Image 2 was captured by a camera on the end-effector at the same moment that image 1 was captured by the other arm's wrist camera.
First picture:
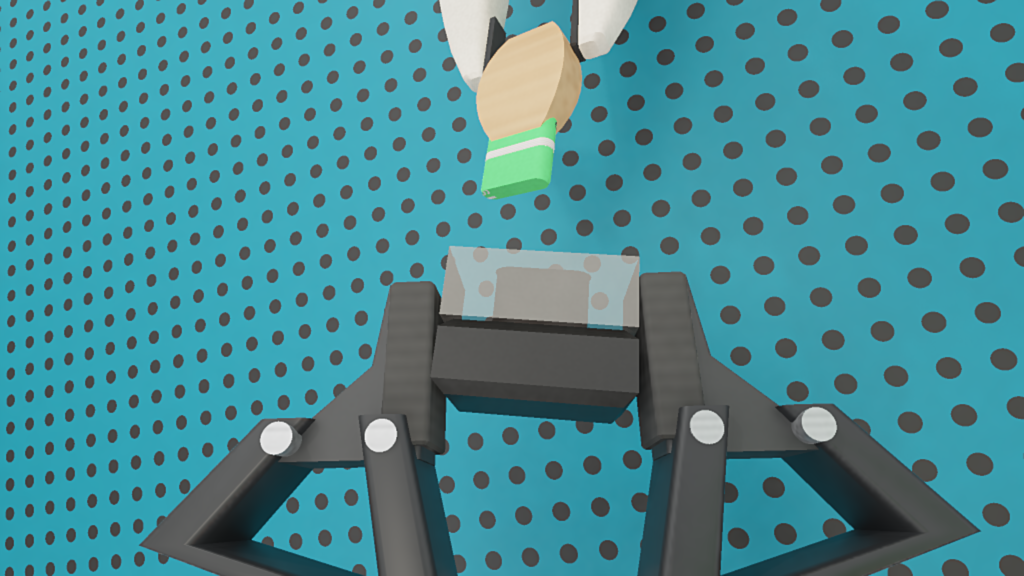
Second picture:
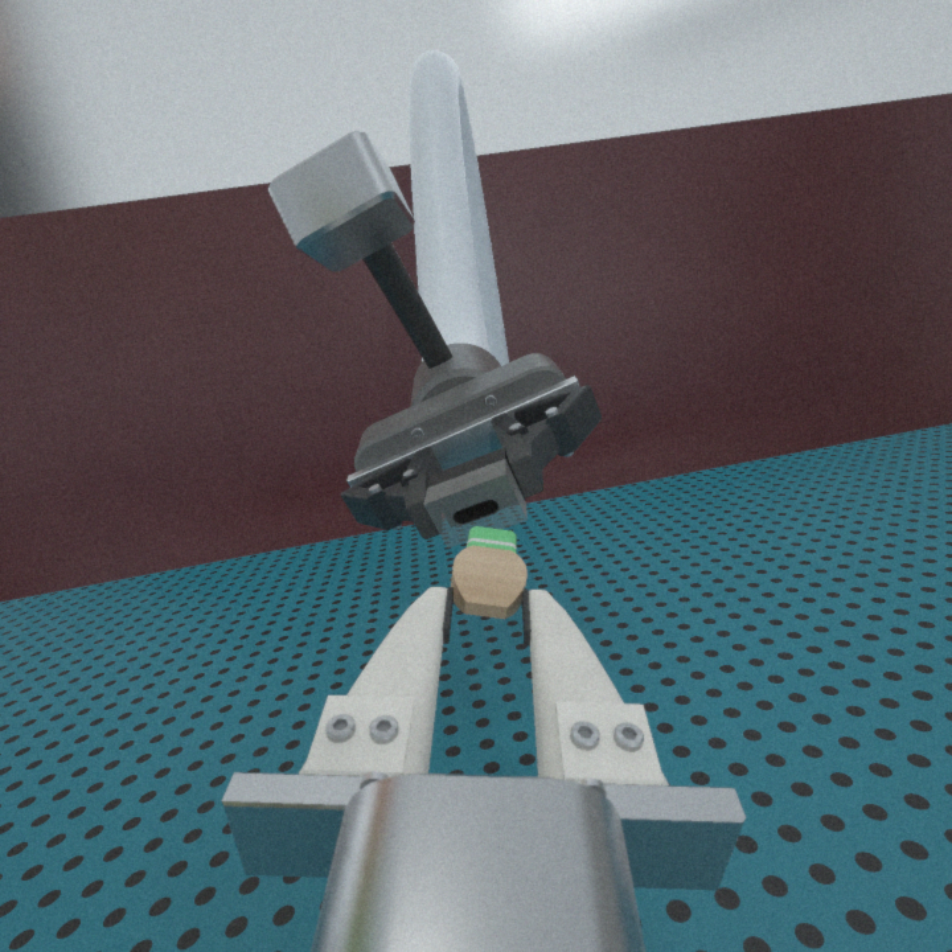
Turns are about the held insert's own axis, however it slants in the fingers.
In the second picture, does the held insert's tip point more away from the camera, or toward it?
away
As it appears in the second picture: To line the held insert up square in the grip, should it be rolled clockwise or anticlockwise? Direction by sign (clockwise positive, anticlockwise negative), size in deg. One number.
-6
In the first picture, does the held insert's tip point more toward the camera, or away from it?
toward
